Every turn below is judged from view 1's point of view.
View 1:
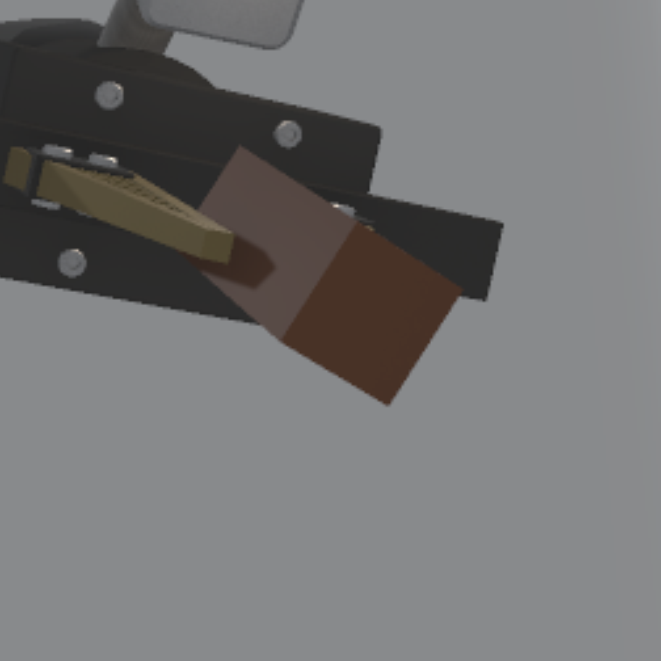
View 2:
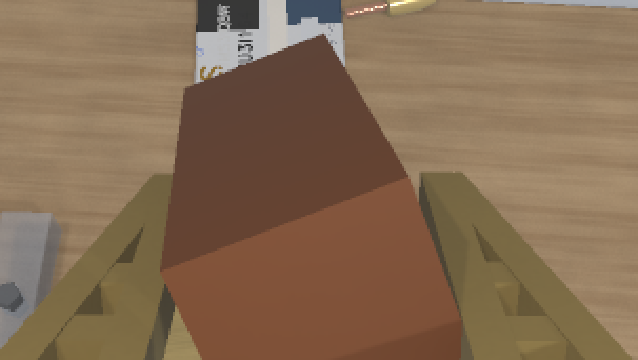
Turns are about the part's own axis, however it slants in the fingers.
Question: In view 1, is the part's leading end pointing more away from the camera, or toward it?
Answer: toward

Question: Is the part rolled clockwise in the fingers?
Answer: yes

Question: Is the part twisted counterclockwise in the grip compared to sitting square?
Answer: no
